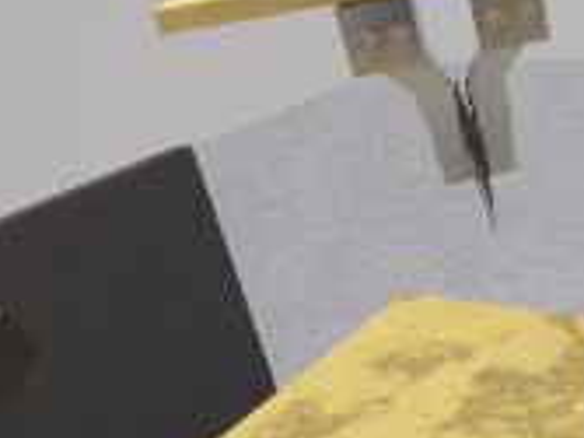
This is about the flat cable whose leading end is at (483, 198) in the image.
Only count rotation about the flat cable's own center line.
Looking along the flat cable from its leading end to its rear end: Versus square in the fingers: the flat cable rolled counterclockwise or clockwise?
Counterclockwise

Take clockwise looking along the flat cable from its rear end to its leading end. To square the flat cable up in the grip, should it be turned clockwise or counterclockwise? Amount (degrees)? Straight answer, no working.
Counterclockwise, 8°

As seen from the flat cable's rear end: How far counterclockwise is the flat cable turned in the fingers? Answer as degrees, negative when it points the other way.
-8
